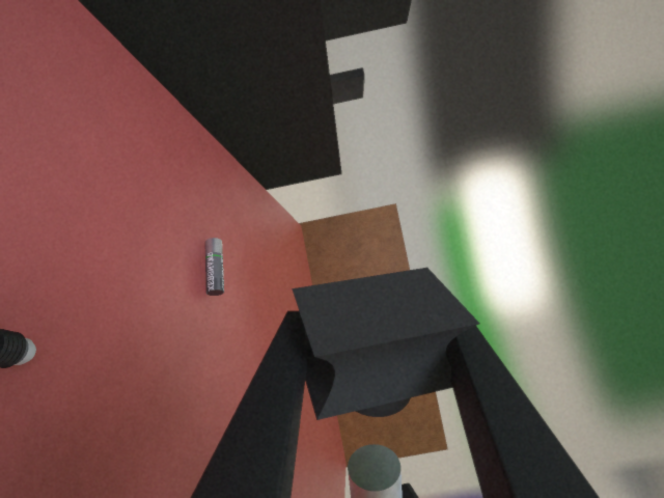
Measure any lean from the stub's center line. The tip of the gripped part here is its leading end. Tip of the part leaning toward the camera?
No
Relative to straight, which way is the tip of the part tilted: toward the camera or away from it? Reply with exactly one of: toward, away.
away
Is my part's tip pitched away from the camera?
Yes.
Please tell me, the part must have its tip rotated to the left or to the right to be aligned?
To the right.
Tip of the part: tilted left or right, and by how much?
Left by 5°
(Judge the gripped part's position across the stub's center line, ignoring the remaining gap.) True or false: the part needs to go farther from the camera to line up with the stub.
False
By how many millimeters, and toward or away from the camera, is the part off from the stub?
2.4 mm away from the camera.
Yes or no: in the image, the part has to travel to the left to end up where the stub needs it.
Yes
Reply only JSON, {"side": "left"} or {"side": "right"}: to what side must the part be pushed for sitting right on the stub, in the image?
{"side": "left"}
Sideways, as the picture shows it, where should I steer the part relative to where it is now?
Further left
